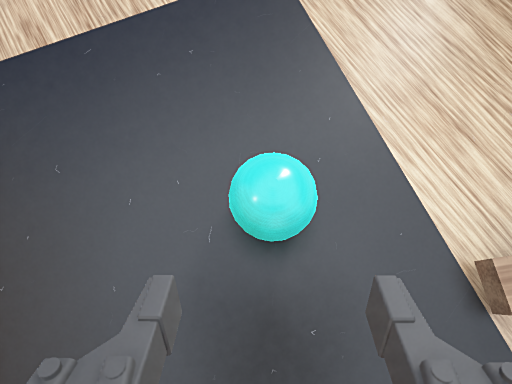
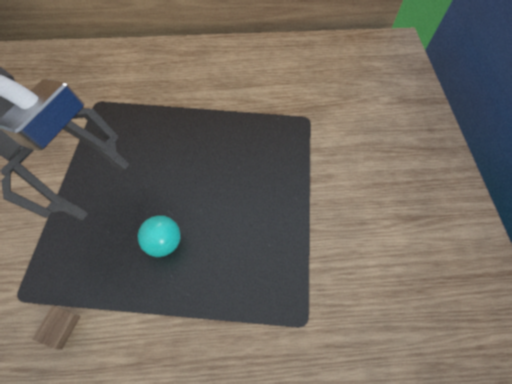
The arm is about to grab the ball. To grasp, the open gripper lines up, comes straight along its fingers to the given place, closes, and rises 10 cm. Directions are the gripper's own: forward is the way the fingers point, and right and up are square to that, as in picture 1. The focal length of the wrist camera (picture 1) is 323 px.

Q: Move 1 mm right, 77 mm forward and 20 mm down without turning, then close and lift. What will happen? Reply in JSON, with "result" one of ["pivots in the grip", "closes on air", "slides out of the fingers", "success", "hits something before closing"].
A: {"result": "success"}

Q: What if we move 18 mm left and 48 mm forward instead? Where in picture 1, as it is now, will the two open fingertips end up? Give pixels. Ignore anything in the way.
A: [163, 207] and [298, 206]

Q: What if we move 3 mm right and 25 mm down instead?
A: [197, 340] and [365, 342]

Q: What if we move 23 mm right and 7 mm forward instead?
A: [250, 277] and [432, 278]

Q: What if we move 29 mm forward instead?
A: [195, 234] and [348, 234]

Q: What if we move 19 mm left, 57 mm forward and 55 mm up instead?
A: [141, 75] and [300, 72]
